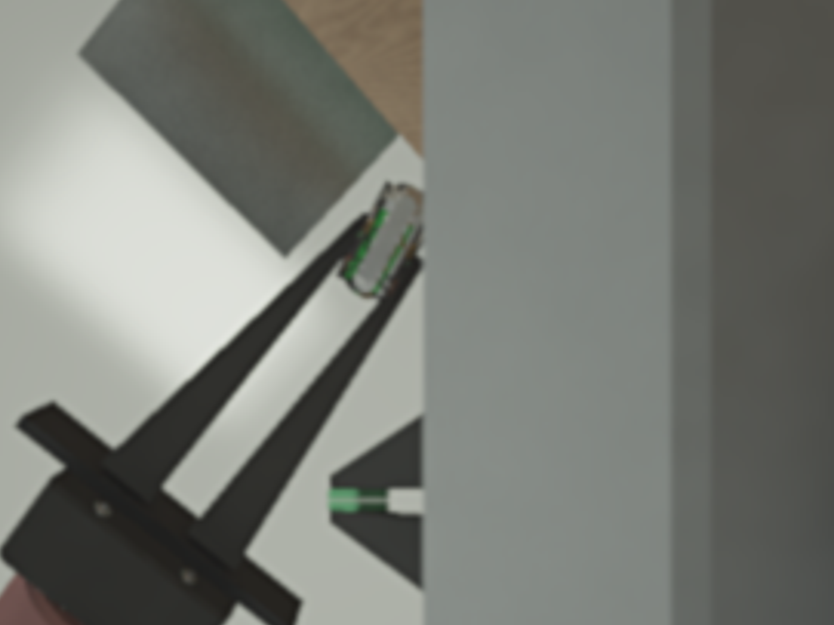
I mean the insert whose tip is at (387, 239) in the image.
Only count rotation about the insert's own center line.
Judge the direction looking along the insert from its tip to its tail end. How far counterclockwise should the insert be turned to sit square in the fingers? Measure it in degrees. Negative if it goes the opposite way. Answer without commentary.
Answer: -11
